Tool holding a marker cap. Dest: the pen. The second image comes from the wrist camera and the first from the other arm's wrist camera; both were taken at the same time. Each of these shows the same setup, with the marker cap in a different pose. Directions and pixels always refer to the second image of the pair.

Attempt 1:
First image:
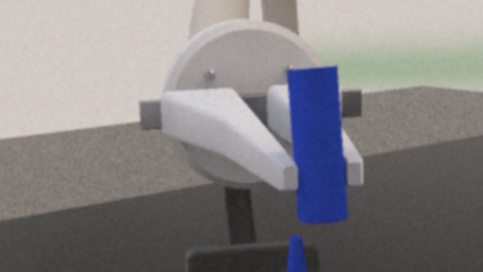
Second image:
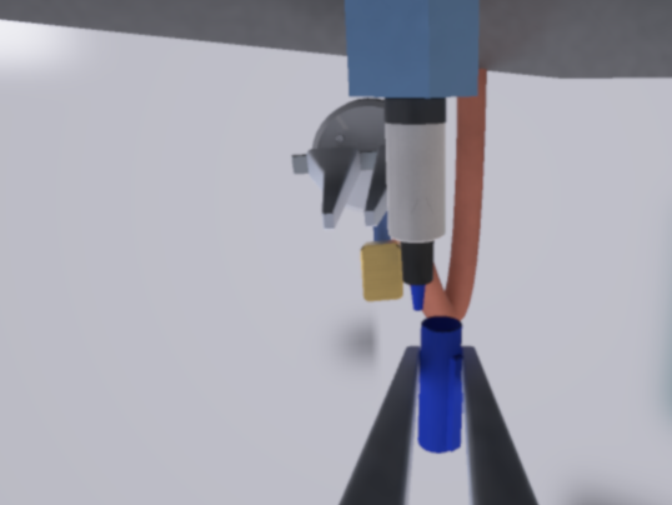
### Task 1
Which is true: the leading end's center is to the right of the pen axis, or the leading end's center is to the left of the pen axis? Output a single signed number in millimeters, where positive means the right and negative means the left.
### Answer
+7.2
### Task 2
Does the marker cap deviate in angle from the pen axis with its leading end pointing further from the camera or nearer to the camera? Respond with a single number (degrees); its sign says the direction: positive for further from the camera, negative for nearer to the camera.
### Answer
+5
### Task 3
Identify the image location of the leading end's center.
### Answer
[441, 323]

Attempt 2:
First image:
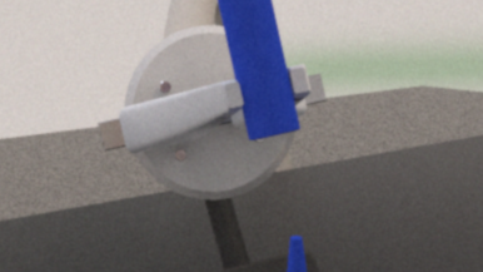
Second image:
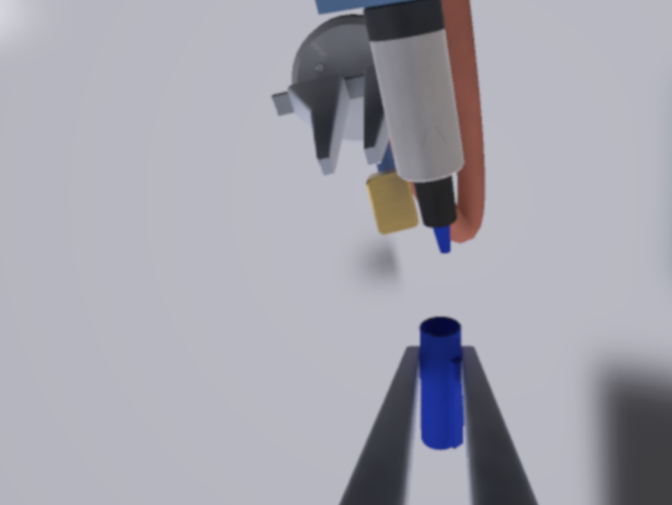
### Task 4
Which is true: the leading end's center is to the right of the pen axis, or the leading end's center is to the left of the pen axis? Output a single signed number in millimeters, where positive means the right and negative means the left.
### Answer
-5.4
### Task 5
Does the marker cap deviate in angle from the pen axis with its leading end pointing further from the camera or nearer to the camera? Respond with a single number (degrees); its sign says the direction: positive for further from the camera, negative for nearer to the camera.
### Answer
+10
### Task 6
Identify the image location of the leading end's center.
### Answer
[440, 325]

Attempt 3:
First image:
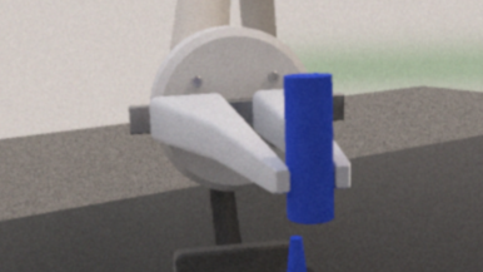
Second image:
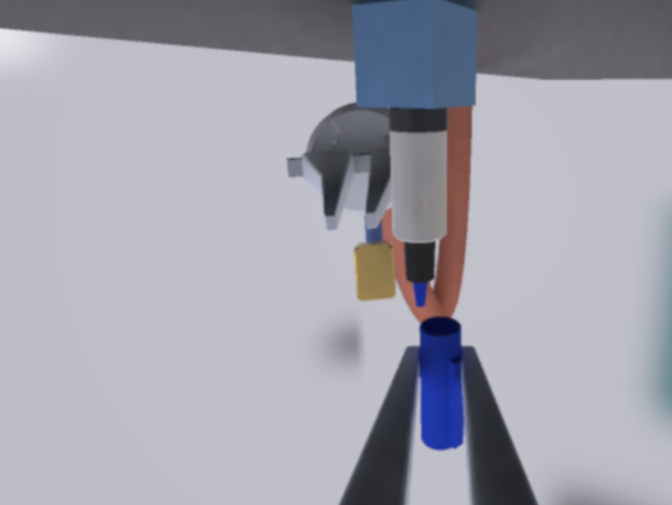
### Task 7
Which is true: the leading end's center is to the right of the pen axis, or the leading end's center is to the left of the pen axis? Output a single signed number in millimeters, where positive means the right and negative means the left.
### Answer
+6.2
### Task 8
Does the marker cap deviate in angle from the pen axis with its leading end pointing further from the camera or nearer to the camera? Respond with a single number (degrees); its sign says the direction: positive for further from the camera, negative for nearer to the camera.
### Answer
0
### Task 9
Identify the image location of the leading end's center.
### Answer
[440, 325]

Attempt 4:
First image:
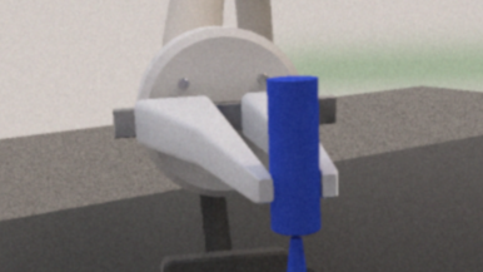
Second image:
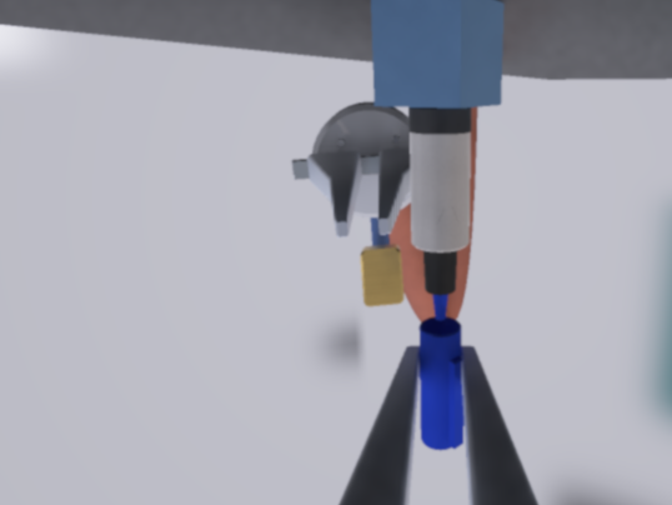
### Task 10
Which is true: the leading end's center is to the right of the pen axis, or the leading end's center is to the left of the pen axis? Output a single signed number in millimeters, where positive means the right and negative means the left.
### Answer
0.0
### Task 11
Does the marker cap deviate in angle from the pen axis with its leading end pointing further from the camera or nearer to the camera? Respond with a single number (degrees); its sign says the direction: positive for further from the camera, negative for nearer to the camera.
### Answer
0
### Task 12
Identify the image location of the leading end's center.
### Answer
[440, 325]

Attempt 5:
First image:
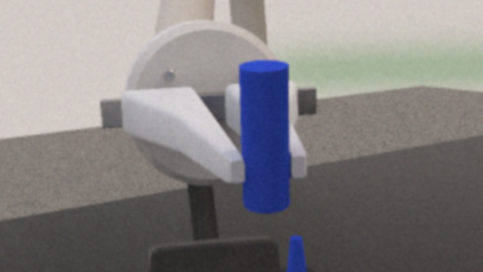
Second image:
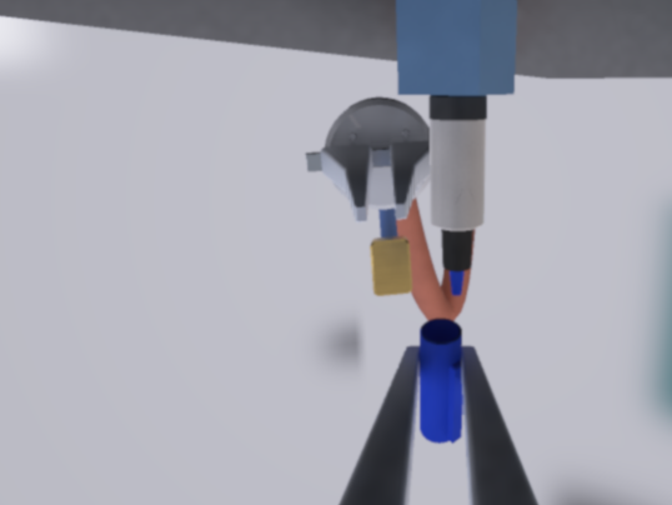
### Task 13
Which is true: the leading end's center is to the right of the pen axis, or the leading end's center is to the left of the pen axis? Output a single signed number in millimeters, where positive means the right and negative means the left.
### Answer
-4.9
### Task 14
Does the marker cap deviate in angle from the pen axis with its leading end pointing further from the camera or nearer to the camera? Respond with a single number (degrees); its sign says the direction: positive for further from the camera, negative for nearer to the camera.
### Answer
-9
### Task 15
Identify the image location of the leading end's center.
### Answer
[441, 330]
